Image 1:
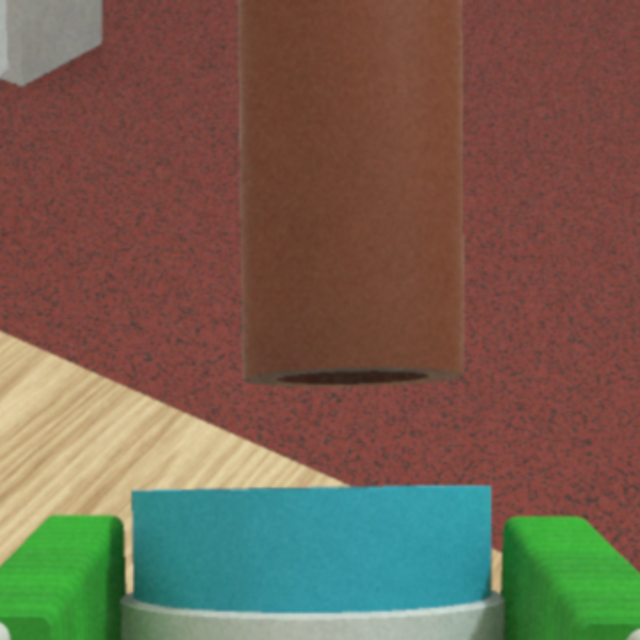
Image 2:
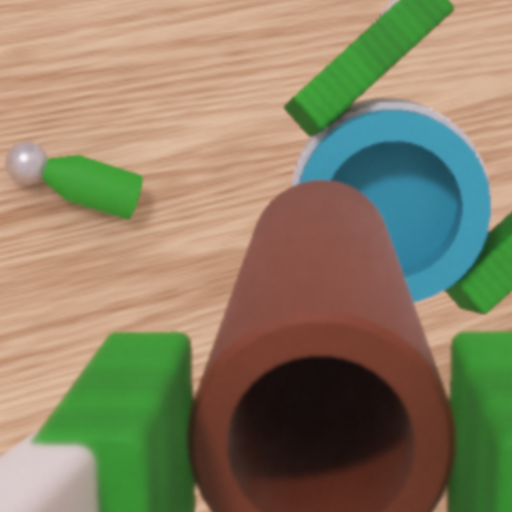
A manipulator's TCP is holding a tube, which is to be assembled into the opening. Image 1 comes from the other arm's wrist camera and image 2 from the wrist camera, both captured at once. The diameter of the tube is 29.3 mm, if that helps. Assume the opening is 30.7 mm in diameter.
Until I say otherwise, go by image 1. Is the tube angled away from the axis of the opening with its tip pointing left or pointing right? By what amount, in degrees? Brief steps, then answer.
Tip at (351, 378)
30 mm back along its center line: (350, 151)
If it were straight, that would be at (350, 151)
The difference has a component of 0.0 px right
At about 7.57 px/mm, that's 0.0 / 7.57 = 0.0 mm
Its rear end leans asin(0.0 / 30) = 0° that way
So: 0 deg
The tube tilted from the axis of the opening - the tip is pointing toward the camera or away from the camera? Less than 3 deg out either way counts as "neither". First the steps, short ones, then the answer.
If it were straight, the tube would be seen about 95° from end-on
It's seen about 95° from end-on
Its rear end leans 95 - 95 = 0°
So: neither
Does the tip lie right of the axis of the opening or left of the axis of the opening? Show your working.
Tip at (351, 378), opening at (308, 488)
Gap along the axis ≈ 14.6 mm
Pushed straight in, it lands at (352, 486)
Its miss has a component of 44.0 px right
Scale that way ≈ 7.85 px/mm
Offset = 44.0 / 7.85 = 5.6 mm
So: right
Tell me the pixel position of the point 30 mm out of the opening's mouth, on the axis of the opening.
(306, 238)
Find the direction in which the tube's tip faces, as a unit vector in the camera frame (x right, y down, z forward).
[0.01, 1.00, 0.04]
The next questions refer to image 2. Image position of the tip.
(319, 249)
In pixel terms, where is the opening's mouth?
(392, 210)
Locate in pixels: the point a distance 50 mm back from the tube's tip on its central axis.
(319, 294)
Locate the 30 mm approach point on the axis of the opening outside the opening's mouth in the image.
(400, 230)
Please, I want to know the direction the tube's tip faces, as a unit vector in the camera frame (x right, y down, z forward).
[0.10, -0.25, 0.96]
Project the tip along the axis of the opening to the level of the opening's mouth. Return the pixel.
(319, 238)
